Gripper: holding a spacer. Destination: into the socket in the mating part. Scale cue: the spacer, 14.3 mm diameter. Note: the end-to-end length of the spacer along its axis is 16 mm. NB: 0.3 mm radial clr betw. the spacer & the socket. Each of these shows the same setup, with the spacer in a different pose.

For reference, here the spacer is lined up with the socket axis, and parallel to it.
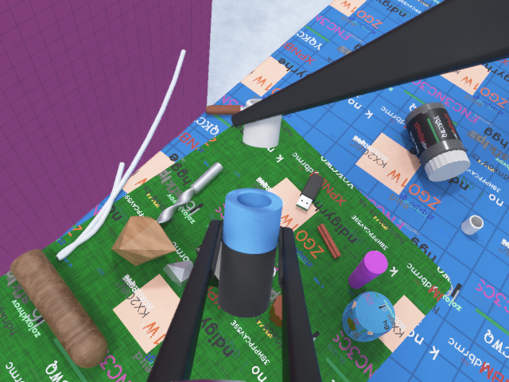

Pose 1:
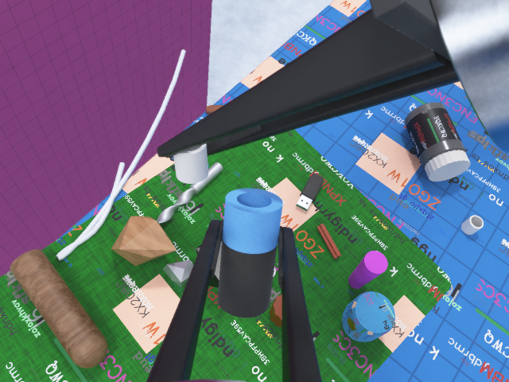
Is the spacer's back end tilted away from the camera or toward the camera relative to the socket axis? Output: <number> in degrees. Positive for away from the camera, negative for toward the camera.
-16
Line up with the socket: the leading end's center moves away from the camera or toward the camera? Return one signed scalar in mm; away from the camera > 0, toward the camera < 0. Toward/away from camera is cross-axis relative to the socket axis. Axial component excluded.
-14
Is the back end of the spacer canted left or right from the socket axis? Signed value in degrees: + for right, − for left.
-6
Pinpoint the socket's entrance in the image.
(254, 199)
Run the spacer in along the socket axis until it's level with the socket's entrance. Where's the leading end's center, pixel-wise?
(192, 182)

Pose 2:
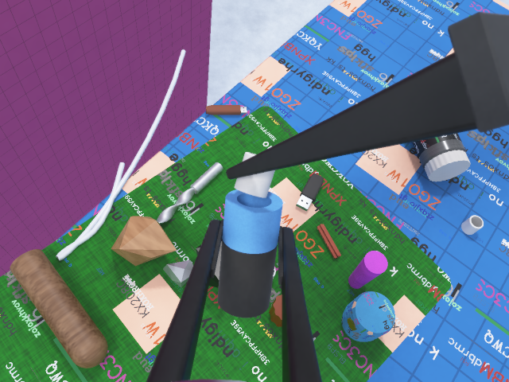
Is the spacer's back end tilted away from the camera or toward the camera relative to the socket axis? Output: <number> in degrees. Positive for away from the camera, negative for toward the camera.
16
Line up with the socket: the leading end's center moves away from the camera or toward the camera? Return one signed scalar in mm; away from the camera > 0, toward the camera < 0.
-2
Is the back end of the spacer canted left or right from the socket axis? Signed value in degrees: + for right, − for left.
12
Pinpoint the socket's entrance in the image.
(254, 199)
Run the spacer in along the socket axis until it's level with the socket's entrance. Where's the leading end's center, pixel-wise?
(249, 197)

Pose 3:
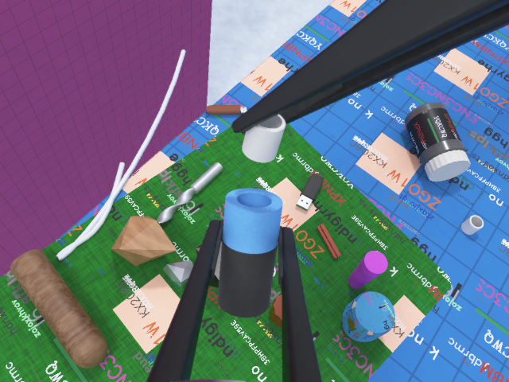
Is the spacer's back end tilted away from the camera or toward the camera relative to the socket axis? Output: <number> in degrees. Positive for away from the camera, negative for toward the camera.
-19
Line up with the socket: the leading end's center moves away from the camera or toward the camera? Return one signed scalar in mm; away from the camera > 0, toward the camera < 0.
-2
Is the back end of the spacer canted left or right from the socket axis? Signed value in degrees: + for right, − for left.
8
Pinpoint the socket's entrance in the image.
(254, 199)
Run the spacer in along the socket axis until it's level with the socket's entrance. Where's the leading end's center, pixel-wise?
(254, 198)

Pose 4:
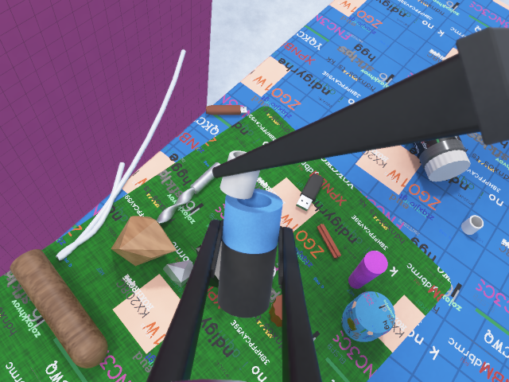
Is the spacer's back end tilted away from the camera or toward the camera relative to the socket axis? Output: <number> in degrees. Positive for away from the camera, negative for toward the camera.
0
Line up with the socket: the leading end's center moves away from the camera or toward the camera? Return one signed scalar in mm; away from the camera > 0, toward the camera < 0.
-3
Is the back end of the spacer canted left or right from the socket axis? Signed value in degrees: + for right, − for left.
11
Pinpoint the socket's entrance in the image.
(254, 199)
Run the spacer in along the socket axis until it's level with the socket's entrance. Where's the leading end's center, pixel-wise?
(235, 194)

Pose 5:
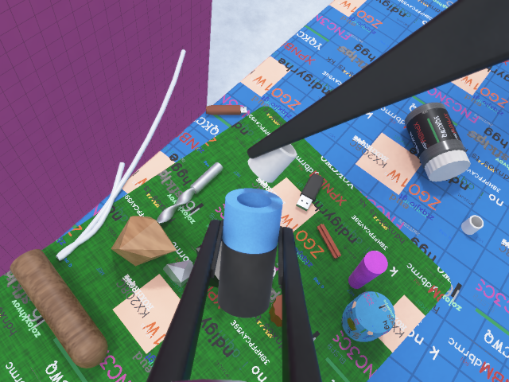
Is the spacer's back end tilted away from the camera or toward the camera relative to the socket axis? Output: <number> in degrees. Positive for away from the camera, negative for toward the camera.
-6
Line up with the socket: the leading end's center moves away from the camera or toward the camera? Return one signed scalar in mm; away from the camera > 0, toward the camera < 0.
-9
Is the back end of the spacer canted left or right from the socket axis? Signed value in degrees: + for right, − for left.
33
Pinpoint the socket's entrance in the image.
(254, 199)
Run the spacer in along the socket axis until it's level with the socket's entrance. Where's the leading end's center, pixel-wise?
(258, 191)

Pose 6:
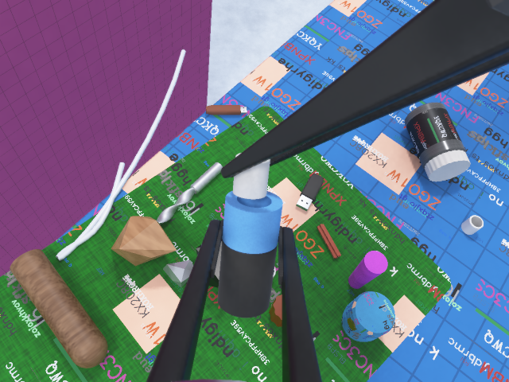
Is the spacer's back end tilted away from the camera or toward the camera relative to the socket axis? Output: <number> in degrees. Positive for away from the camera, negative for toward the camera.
3
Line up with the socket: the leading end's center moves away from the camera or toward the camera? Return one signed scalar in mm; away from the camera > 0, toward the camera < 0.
-1
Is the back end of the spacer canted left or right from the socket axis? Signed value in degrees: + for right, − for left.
0
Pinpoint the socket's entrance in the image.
(254, 199)
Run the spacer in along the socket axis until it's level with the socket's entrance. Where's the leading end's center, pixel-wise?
(249, 198)

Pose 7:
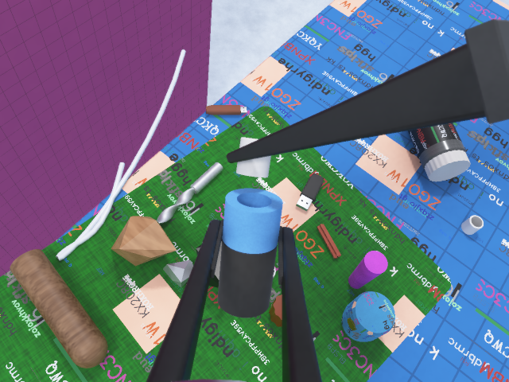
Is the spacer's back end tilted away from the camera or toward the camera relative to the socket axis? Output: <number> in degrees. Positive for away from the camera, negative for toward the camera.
16
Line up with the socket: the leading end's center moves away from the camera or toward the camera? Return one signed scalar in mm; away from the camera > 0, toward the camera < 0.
-13
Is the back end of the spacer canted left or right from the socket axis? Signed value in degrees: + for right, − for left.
2
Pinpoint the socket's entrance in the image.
(254, 199)
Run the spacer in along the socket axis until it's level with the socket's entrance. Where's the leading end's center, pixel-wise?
(250, 187)
